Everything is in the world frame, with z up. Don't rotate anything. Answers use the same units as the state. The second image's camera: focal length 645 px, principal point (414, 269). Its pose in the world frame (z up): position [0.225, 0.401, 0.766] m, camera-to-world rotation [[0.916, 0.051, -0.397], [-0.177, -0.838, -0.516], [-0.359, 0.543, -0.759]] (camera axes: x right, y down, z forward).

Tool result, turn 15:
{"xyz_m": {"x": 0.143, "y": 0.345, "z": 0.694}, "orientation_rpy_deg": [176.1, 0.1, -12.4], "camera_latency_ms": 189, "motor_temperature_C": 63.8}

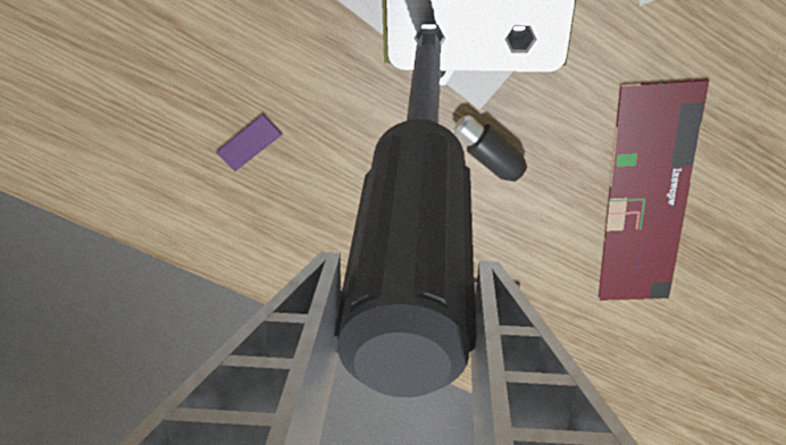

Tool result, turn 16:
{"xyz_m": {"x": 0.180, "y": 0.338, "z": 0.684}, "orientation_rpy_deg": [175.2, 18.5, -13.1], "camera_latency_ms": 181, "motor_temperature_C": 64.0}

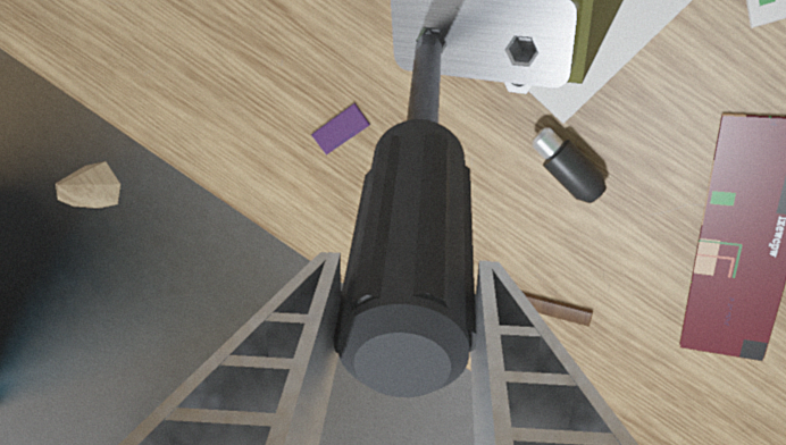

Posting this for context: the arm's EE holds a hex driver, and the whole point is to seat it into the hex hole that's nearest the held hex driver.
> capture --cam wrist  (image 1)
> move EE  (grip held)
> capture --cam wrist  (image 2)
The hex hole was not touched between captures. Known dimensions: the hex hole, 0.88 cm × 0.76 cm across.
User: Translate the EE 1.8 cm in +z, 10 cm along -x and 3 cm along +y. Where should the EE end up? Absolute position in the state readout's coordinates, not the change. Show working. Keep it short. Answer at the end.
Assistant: Now at {"x": 0.180, "y": 0.338, "z": 0.684}
Move by {"x": -0.100, "y": 0.030, "z": 0.018}
x: 0.180 - 0.100 = 0.080
y: 0.338 + 0.030 = 0.368
z: 0.684 + 0.018 = 0.702
=> {"x": 0.080, "y": 0.368, "z": 0.702}
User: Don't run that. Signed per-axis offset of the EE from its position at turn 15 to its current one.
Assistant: {"x": 0.037, "y": -0.007, "z": -0.010}
